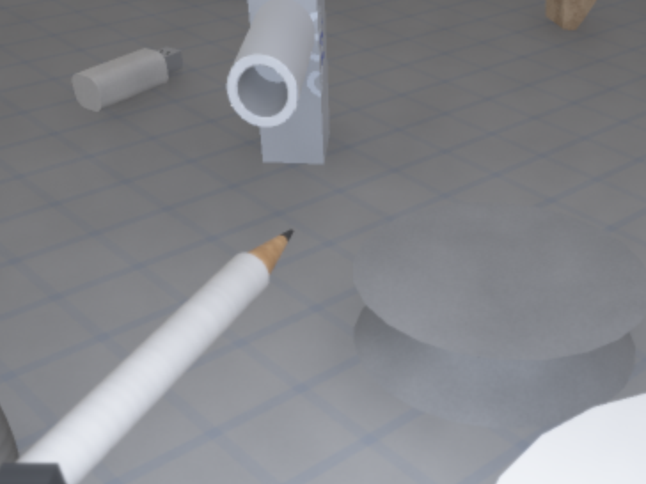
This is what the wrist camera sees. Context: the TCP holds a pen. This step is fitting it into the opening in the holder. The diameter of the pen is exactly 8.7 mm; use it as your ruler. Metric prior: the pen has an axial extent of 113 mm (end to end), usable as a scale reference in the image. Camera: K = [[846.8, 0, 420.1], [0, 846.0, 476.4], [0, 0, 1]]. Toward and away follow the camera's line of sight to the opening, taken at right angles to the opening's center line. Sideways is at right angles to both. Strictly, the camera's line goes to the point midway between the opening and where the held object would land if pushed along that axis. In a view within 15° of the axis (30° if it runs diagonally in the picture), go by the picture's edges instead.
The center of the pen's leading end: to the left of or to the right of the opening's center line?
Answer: right
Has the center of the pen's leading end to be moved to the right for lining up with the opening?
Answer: no
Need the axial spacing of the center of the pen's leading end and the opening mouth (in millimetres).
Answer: 68.8 mm
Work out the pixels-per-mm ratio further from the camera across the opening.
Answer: 3.6
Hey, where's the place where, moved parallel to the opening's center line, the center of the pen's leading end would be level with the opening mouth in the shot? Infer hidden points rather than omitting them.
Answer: (318,111)
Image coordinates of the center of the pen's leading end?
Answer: (291,231)
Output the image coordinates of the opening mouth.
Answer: (262,92)
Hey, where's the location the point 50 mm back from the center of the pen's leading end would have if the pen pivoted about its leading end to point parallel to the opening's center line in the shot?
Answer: (261,367)
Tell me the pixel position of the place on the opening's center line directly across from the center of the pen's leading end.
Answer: (219,209)
